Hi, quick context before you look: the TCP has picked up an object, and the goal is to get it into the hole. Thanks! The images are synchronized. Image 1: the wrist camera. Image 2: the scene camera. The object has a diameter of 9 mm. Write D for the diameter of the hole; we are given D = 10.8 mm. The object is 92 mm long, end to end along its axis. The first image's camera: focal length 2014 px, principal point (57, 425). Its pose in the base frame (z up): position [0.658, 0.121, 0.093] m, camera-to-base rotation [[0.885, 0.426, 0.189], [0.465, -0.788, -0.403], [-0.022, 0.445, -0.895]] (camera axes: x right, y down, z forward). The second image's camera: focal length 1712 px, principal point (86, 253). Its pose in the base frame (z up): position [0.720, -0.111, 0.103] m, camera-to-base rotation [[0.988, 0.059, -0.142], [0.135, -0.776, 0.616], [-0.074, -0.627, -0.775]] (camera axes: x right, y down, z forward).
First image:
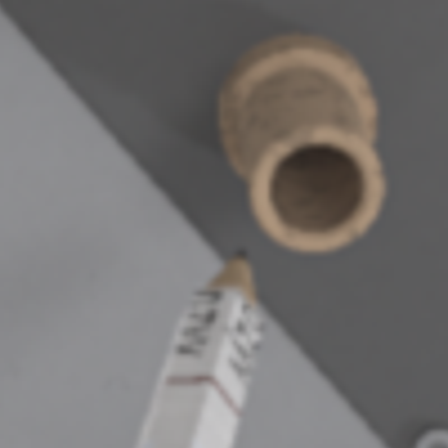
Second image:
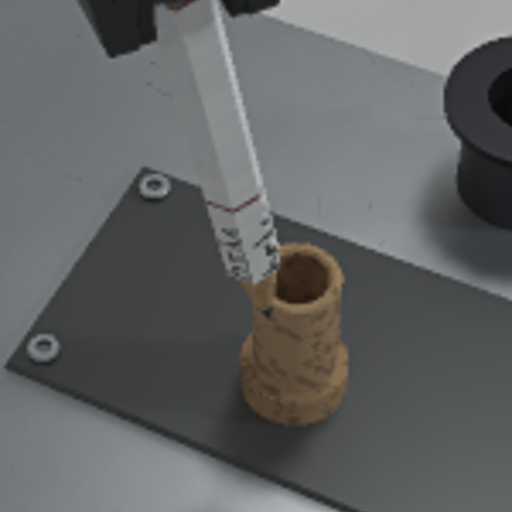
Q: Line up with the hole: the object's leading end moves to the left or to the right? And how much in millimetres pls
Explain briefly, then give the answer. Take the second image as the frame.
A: Leading end at (268, 316), hole at (297, 276)
Gap along the axis ≈ 1.7 mm
Pushed straight in, it lands at (268, 322)
Its miss has a component of 27.3 px to the left
Scale that way ≈ 6.17 px/mm
Offset = 27.3 / 6.17 = 4.4 mm
Answer: right, 4.4 mm
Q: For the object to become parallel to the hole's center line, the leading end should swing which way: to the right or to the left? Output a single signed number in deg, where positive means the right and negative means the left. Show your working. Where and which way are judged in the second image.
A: Leading end at (268, 316)
50 mm back along its center line: (219, 137)
If it were straight, that would be at (271, 99)
The difference has a component of 51.2 px to the left
At about 7.31 px/mm, that's 51.2 / 7.31 = 7.0 mm
Its rear end leans asin(7.0 / 50) = 8° that way, so its leading end points to the right
Answer: -8
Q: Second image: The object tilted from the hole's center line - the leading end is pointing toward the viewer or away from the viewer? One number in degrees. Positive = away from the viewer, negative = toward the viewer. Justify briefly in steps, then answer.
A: Leading end at (268, 316)
50 mm back along its center line: (219, 137)
If it were straight, that would be at (271, 99)
The difference has a component of 33.8 px toward the viewer
At about 5.31 px/mm, that's 33.8 / 5.31 = 6.4 mm
Its rear end leans asin(6.4 / 50) = 7° that way, so its leading end points away from the viewer
Answer: 7
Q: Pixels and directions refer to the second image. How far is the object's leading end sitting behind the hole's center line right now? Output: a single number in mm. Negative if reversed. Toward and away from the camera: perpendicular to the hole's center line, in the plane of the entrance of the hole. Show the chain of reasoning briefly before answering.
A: The second image: leading end at (268, 316), hole at (297, 276)
The first image: leading end at (242, 253), hole at (316, 190)
Let g be the gap along the axis, d the offset away from the second image's camera, and s the offset to the right in the second image
s ≈ -4.4 mm
In the second image it looks -6.6 mm out along the axis: 0.62 g + 0.79 d + 0.01 s = -6.6
In the first image it looks 4.4 mm out along the axis: 0.35 g - 0.69 d + 0.64 s = 4.4
Solving: g = 1.7 mm, d = -9.6 mm
Answer: -9.6
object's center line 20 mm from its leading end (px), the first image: (218, 332)
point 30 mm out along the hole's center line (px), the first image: (345, 294)
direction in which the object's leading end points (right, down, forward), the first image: [0.20, -0.48, 0.85]
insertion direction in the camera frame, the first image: [0.02, -0.44, 0.90]
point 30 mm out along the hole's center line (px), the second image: (301, 153)
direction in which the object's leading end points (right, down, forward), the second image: [0.22, 0.52, 0.82]
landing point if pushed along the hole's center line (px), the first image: (241, 247)
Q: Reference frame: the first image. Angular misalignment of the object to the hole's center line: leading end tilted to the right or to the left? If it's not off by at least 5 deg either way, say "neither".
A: right
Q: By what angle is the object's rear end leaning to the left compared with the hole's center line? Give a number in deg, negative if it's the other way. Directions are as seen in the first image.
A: 11
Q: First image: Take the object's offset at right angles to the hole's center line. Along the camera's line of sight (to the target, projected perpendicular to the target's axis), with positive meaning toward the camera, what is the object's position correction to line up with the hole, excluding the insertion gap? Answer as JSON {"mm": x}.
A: {"mm": 4.7}
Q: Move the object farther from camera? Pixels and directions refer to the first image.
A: No
